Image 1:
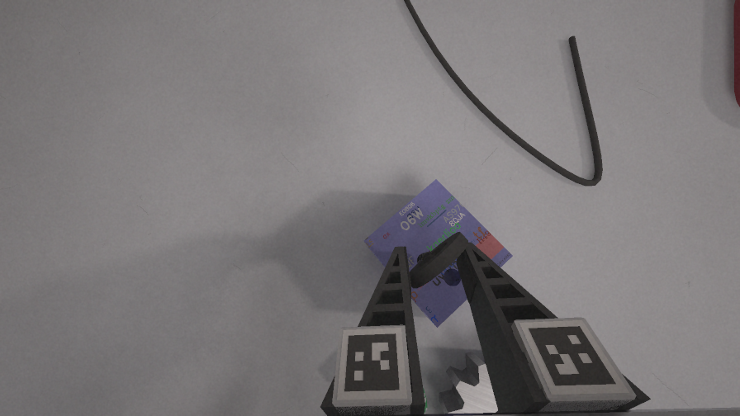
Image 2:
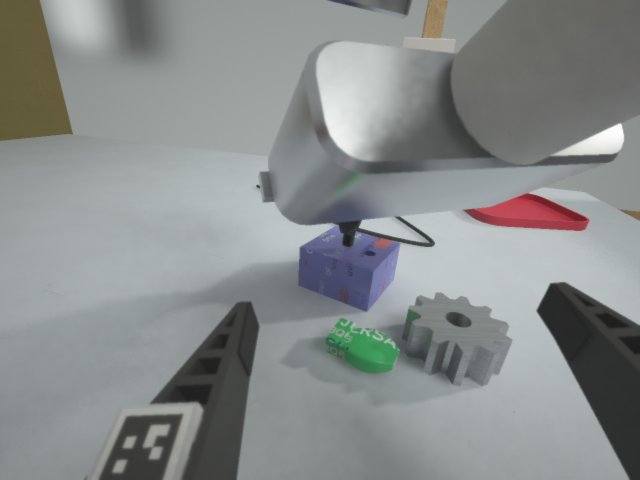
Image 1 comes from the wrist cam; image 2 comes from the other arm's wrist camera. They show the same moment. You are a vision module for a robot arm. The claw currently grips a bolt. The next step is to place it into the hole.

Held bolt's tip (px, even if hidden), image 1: (425,261)
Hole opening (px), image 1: (452,277)
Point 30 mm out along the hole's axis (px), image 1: (472,277)
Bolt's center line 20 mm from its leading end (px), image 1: (434,260)
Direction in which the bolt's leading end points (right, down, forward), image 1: [0.01, 0.21, 0.98]
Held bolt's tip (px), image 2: (347,244)
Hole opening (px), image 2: (369,253)
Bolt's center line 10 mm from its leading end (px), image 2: (349,231)
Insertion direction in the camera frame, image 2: [-0.06, 0.90, 0.43]
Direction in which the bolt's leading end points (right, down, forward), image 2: [-0.12, 0.89, 0.45]
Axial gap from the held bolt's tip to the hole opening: 4.0 mm
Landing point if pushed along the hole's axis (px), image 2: (346,250)
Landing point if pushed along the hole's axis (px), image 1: (423,261)

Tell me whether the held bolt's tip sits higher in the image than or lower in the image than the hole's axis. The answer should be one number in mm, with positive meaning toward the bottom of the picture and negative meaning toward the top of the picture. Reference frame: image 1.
-7.6

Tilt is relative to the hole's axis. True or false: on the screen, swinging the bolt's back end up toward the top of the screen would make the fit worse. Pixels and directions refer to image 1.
False

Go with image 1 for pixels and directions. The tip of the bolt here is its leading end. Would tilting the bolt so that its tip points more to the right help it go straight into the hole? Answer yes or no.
yes
